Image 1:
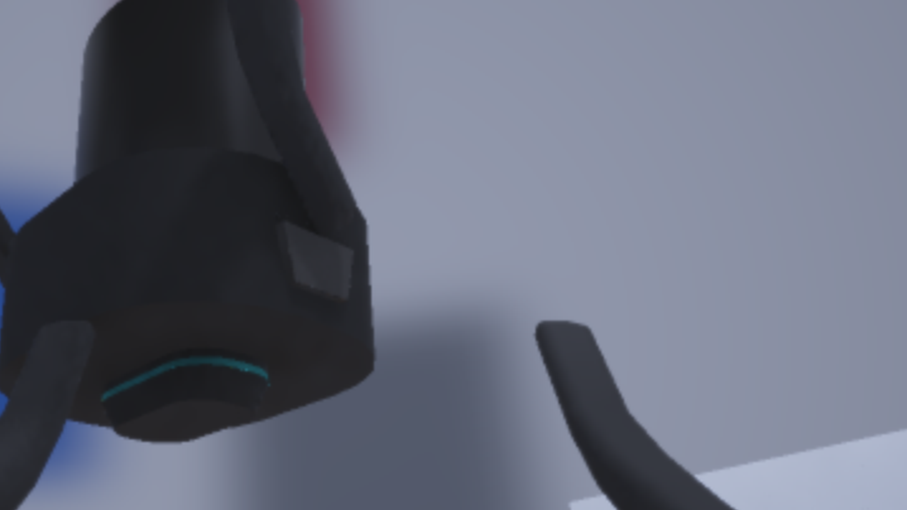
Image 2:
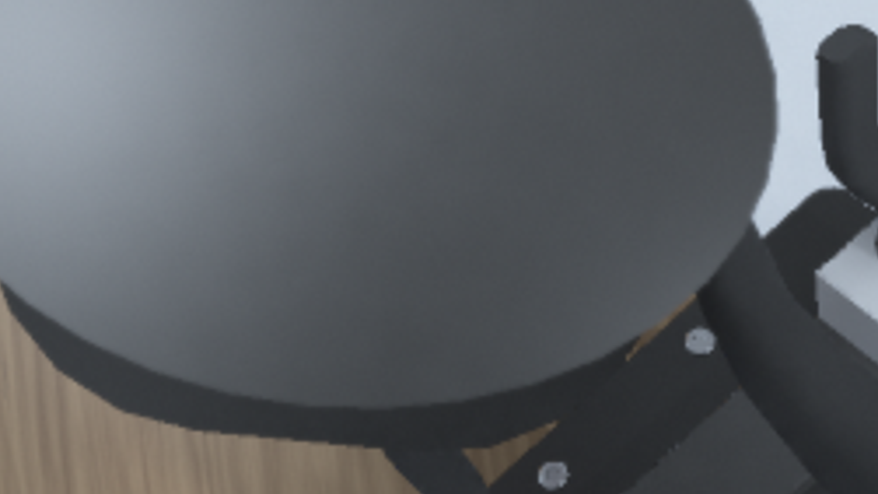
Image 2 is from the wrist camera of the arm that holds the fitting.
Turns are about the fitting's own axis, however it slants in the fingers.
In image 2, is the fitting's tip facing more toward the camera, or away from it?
away
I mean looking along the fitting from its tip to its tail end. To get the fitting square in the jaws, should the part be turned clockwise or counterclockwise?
clockwise
